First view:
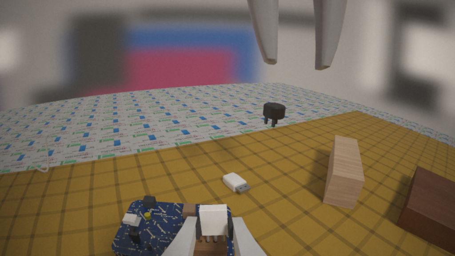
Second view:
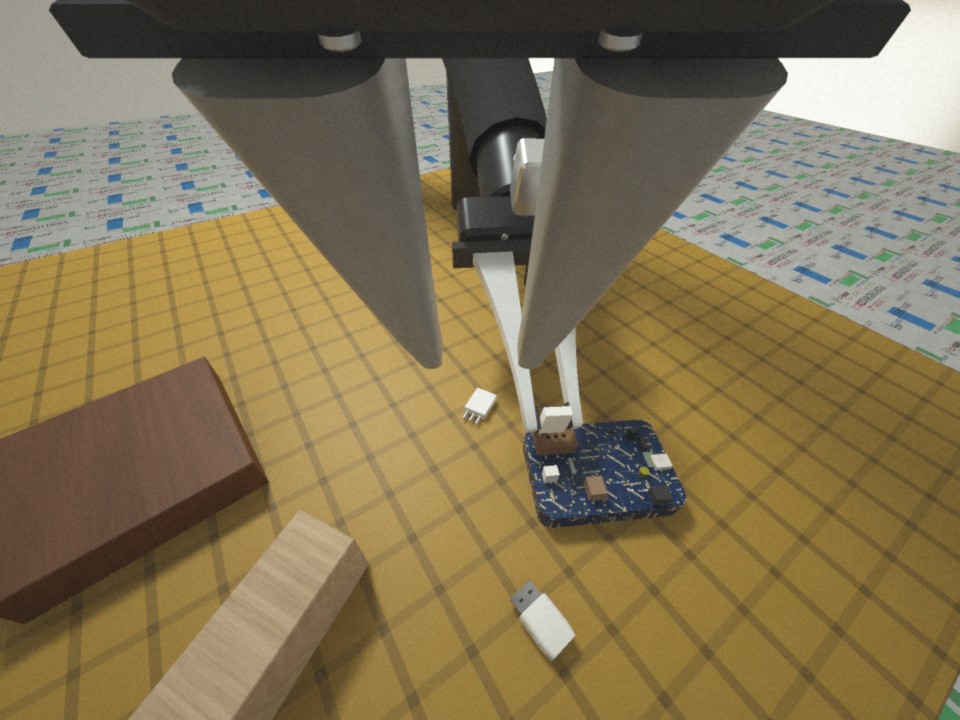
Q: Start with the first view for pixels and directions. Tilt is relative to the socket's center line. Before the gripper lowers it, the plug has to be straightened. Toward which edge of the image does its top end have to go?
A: Right
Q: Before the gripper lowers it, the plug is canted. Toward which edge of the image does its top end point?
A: Left
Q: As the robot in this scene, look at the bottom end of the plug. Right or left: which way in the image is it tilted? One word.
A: right
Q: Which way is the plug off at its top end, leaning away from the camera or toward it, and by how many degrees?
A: Away from the camera, 6°
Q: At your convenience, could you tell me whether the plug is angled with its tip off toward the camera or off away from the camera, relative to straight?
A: Toward
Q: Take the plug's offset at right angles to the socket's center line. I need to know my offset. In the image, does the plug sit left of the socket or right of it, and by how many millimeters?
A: Right of it, 6 mm
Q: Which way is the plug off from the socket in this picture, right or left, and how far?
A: Right, 6 mm
